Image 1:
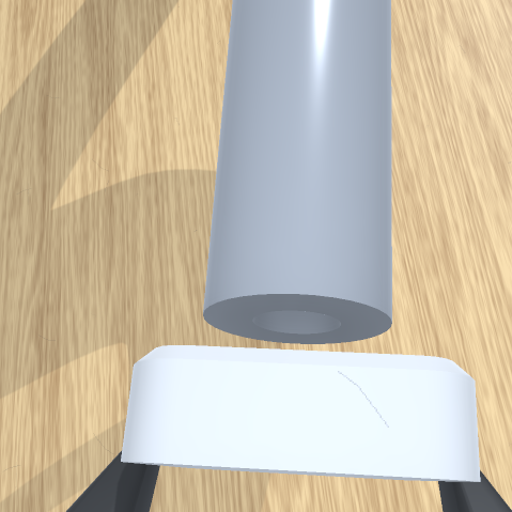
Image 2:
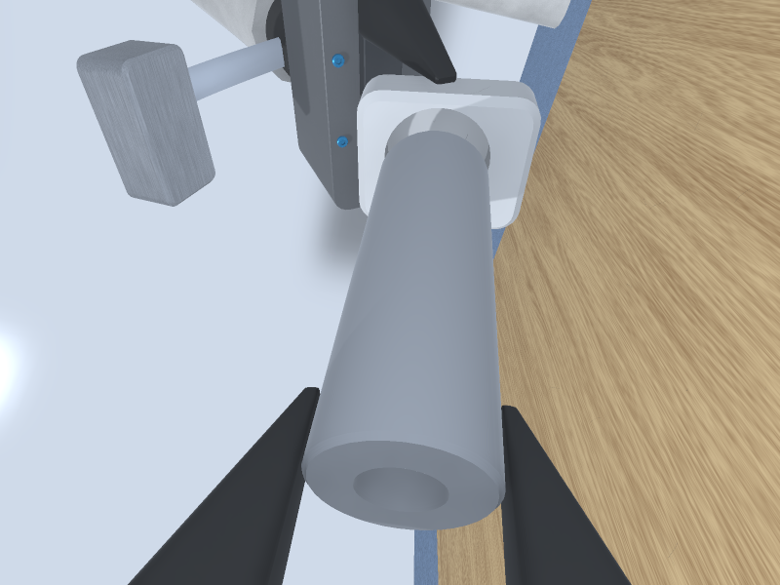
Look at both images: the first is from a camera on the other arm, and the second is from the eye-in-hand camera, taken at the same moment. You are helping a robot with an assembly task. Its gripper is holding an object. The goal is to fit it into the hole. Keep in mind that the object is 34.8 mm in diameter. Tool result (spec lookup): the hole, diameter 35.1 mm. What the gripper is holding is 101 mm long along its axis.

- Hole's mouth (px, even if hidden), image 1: x=282, y=380
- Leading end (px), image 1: x=296, y=323
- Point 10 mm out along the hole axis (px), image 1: x=284, y=327
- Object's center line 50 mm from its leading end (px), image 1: x=307, y=94
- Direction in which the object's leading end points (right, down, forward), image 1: [-0.05, 0.96, -0.26]
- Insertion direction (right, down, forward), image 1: [-0.05, 0.96, -0.28]
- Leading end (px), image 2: x=433, y=182
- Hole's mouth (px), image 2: x=436, y=160
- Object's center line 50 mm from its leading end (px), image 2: x=422, y=288
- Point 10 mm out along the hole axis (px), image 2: x=435, y=175
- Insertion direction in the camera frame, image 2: [0.10, -0.68, 0.72]
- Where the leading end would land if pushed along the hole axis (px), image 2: x=434, y=165
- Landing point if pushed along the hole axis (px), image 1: x=294, y=380
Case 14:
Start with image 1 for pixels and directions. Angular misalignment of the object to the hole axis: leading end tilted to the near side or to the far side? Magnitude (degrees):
Far side, 1°
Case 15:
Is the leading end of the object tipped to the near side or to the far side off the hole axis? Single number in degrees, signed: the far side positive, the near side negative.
1
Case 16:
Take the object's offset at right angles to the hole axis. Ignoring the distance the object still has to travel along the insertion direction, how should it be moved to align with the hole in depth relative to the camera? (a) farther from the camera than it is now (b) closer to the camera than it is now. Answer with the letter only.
a
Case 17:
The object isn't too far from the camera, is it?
No, it isn't.
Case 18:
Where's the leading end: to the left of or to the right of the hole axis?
Right
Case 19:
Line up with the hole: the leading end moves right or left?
Left
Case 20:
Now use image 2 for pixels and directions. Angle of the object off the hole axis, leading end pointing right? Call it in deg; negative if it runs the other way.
1
